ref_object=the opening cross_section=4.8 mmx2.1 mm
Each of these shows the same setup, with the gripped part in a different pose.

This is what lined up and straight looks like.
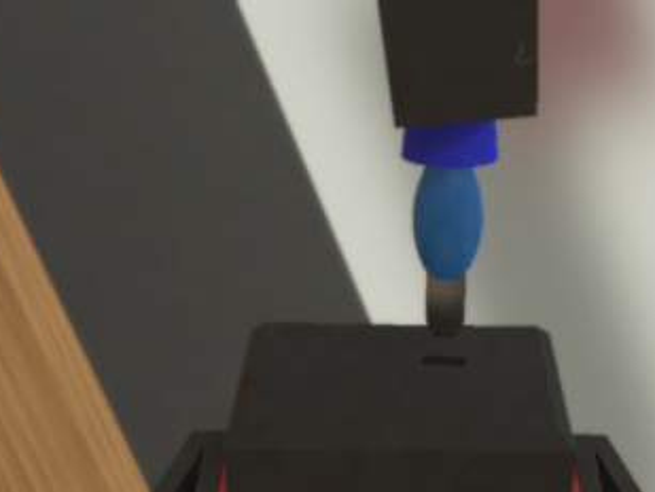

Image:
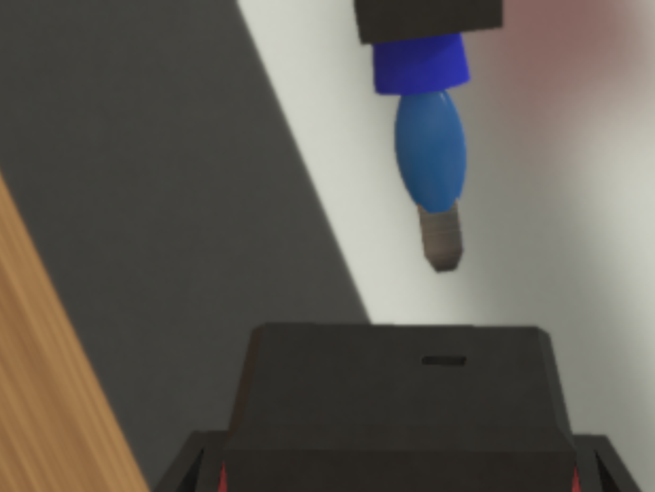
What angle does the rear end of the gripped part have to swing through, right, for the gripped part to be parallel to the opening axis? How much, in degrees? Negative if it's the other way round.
8.5
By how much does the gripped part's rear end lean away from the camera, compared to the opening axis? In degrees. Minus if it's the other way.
1.2
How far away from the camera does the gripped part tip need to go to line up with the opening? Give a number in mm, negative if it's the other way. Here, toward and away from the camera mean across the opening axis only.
-3.3
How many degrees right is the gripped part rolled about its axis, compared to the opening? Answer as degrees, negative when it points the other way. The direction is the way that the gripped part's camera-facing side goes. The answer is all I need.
3.7
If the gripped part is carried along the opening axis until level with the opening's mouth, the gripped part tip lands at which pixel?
[444, 346]

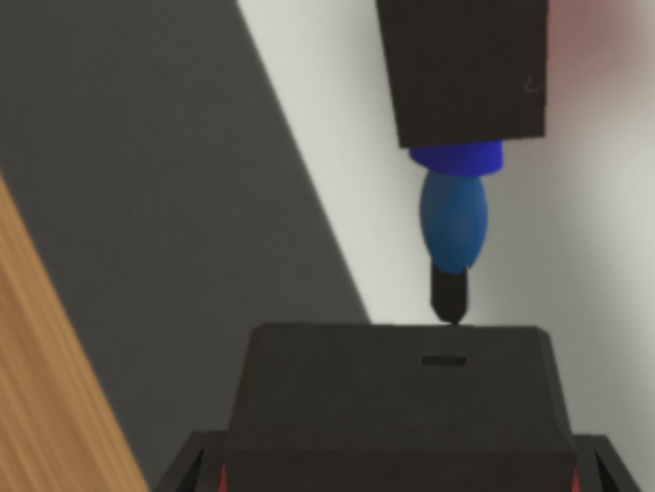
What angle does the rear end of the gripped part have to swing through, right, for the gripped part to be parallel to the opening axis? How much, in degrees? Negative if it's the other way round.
-0.2
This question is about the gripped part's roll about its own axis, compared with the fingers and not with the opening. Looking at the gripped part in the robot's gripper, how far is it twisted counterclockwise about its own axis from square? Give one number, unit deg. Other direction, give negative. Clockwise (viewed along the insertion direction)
-21.5
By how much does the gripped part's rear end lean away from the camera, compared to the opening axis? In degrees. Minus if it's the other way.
-10.9
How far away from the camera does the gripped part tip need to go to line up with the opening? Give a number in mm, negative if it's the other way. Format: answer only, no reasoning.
-1.5
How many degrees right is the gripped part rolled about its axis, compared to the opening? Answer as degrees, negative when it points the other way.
-21.5
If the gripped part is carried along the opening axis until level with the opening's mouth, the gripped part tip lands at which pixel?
[448, 353]

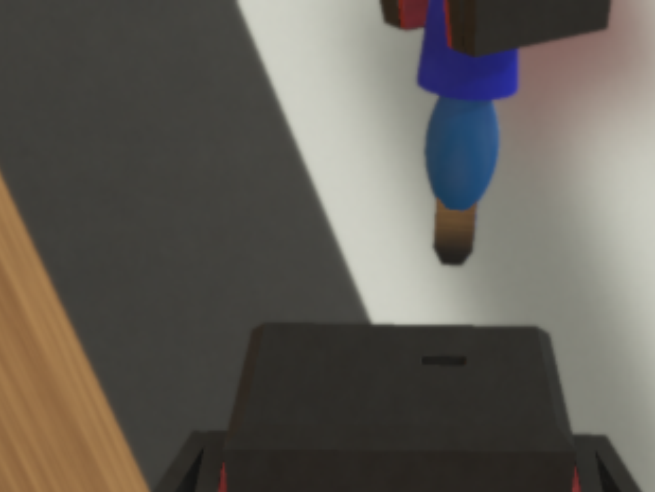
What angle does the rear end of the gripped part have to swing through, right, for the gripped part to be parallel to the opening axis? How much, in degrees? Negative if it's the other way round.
-2.7
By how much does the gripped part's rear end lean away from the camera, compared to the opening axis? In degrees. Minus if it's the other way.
-9.1
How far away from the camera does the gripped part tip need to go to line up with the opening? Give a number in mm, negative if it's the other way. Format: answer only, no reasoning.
-1.3
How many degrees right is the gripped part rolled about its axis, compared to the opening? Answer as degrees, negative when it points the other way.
-1.8
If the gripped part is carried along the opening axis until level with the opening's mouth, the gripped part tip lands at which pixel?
[449, 354]

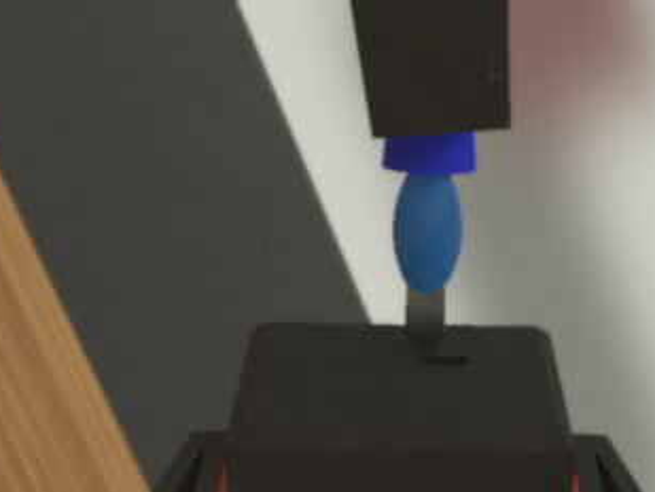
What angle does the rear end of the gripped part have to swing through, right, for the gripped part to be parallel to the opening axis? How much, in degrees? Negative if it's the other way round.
-0.4
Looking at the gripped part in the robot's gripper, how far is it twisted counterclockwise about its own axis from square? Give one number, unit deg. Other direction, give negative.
0.0
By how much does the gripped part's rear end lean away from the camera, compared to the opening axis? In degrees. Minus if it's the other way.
7.4
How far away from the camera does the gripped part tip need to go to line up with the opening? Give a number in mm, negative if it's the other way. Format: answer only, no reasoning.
0.1
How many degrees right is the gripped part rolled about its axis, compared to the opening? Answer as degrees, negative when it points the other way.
-1.8
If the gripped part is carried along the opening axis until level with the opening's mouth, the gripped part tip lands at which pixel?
[424, 360]
